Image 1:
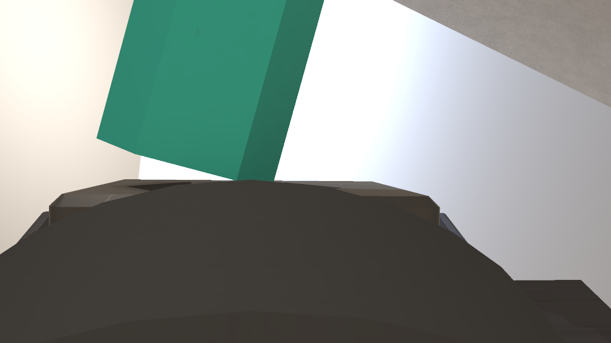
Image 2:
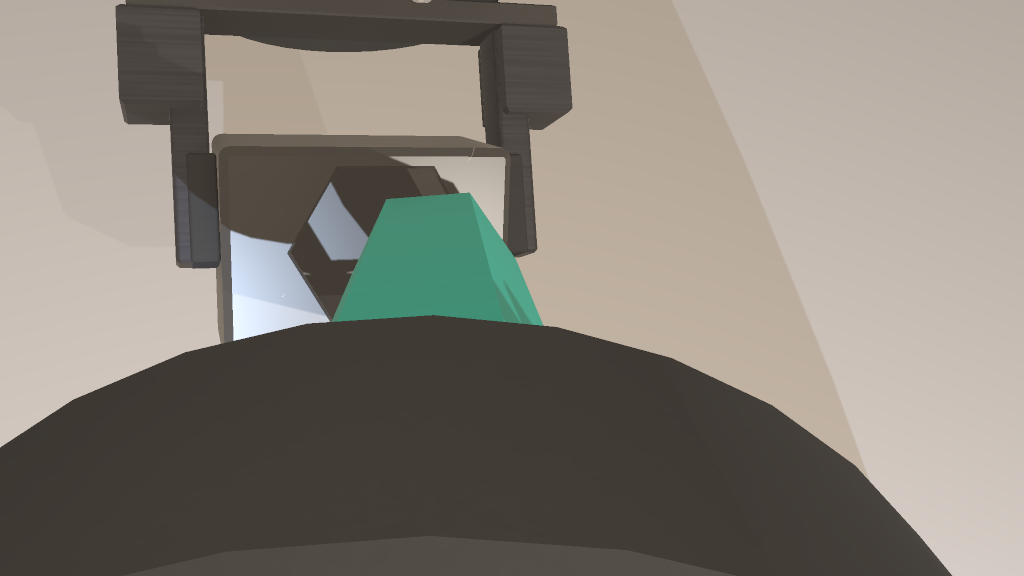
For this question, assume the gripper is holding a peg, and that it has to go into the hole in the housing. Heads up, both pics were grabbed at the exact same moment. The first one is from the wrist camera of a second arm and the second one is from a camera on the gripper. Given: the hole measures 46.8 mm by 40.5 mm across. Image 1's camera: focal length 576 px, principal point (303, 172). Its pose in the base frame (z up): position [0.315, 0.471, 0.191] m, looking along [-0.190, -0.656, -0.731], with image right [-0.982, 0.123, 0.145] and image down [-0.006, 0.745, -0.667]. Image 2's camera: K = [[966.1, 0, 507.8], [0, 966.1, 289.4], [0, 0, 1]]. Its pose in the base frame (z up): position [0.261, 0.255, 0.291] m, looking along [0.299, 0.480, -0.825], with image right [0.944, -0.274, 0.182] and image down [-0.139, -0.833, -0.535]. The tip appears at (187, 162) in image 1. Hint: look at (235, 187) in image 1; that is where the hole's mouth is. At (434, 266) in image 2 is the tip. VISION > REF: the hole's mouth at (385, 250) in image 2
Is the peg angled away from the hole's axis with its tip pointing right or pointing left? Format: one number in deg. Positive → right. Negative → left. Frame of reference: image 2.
15

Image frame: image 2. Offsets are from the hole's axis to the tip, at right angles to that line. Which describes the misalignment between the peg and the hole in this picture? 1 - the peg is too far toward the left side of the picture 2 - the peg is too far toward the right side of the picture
2

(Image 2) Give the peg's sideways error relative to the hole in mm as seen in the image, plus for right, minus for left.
+11.0 mm

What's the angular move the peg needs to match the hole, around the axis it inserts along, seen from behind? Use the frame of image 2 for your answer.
6 degrees clockwise

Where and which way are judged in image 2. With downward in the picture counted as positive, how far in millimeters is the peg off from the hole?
+3.8 mm

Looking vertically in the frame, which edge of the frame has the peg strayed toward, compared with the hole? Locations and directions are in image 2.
The bottom edge

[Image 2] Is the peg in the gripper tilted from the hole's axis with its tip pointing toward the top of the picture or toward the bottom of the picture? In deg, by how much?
Down, 1°

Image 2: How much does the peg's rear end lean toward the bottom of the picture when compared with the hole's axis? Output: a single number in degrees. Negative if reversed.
-1
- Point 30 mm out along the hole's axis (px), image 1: (237, 52)
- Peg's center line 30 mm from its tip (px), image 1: (222, 35)
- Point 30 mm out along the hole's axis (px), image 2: (414, 275)
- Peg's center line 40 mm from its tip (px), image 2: (433, 303)
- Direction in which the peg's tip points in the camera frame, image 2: [-0.07, -0.22, 0.97]
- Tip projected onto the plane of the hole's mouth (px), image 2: (429, 262)
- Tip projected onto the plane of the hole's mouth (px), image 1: (187, 185)

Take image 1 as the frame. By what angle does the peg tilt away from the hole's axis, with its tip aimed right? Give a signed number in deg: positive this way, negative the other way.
-15

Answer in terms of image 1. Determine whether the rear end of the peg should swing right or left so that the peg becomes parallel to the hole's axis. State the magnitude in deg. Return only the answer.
Left, 15°
